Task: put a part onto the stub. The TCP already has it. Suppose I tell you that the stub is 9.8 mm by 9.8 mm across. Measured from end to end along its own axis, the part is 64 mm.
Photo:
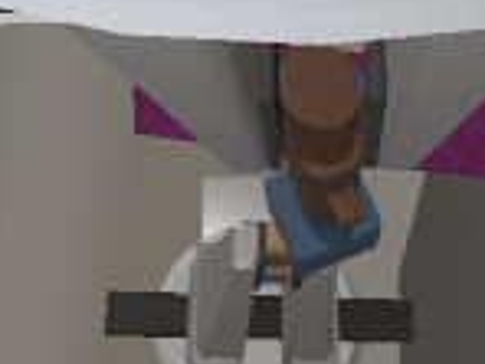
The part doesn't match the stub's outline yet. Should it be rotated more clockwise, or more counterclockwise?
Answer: It should be rotated more clockwise.
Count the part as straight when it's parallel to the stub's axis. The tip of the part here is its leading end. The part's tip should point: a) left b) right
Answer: a
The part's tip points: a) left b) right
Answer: b
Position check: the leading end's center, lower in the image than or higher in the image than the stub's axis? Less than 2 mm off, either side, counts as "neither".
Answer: Lower
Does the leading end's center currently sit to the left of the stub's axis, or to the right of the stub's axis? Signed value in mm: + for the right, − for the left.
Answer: +4
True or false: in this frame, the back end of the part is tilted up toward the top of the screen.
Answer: True
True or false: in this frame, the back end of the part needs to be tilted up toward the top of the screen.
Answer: False
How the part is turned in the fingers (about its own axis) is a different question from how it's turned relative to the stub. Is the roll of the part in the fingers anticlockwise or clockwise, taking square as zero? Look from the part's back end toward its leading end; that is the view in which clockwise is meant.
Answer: Anticlockwise
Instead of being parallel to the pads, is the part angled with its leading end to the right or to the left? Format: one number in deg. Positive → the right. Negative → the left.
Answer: 0
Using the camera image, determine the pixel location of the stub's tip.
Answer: (285, 236)
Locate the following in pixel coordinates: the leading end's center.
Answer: (322, 224)
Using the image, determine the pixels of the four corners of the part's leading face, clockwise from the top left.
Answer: (266, 203), (344, 171), (380, 245), (299, 279)
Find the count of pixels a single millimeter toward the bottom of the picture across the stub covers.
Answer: 3.6
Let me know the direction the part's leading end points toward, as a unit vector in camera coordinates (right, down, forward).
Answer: [0.03, 0.30, 0.95]
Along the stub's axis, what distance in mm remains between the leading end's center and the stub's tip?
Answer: Unclear when looking along the axis: roughly 23 to 46 mm. A look from the side would help.
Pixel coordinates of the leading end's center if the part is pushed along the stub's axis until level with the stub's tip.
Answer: (301, 247)
